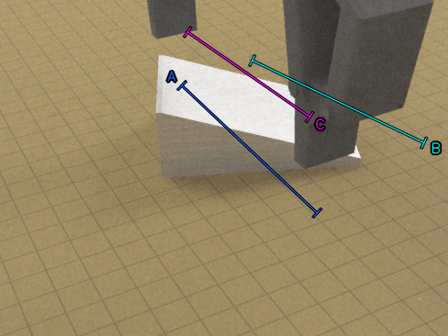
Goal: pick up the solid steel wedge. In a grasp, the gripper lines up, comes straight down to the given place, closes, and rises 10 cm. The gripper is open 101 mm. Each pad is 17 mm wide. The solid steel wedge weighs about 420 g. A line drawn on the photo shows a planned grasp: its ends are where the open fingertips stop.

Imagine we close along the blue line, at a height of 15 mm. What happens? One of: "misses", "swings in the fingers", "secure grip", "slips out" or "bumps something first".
bumps something first
